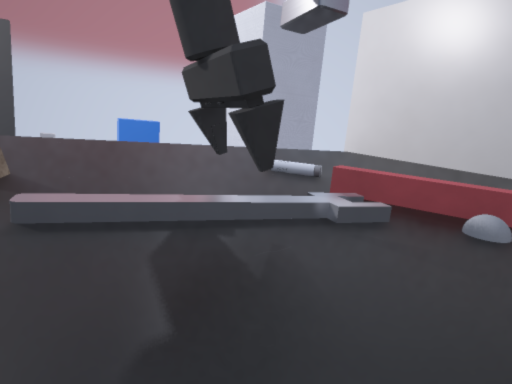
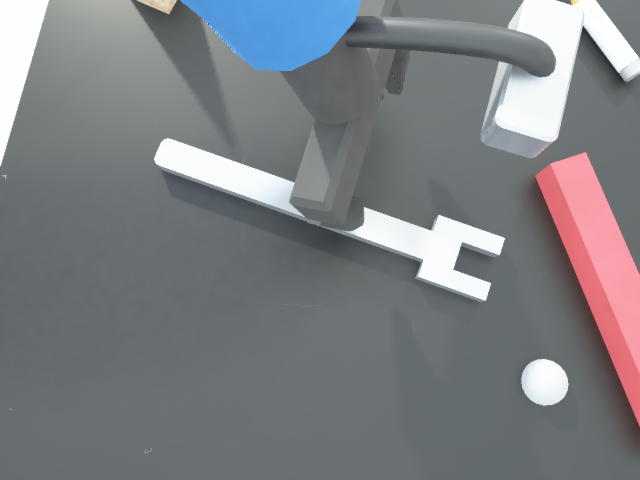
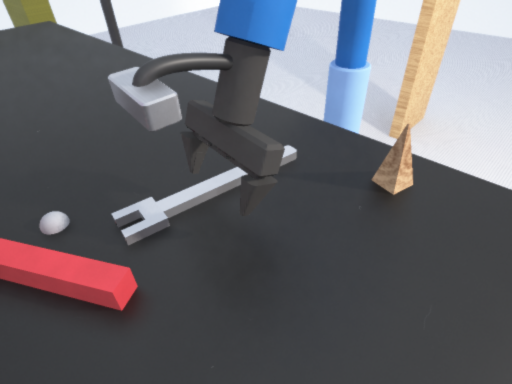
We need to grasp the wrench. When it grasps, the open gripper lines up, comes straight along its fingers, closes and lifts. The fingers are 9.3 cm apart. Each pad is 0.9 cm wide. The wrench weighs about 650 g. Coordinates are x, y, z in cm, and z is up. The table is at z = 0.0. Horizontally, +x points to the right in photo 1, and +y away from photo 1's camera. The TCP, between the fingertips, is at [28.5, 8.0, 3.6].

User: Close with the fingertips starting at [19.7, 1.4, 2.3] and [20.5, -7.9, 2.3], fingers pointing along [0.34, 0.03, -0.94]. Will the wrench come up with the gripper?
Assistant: No
